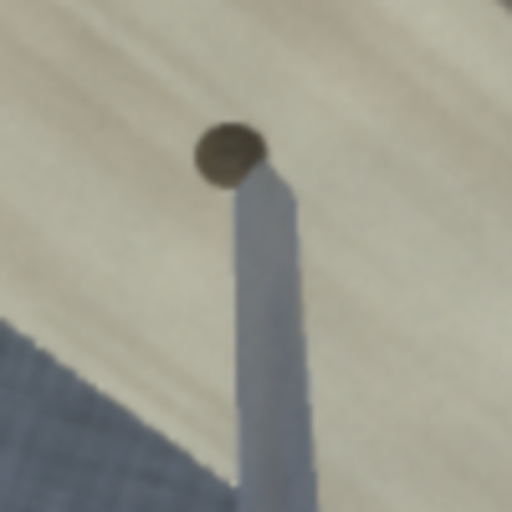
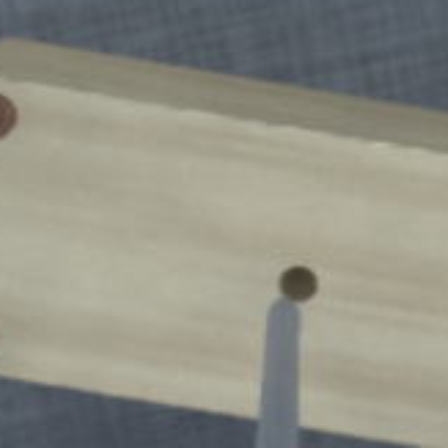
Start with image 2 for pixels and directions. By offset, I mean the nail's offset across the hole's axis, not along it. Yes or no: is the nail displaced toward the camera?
No
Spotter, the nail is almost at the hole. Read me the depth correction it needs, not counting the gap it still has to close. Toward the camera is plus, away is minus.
+1.4 mm
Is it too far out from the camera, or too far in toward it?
Too far out from the camera, 1.4 mm.
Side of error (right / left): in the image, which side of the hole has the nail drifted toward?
Left
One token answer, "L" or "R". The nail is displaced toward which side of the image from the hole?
L
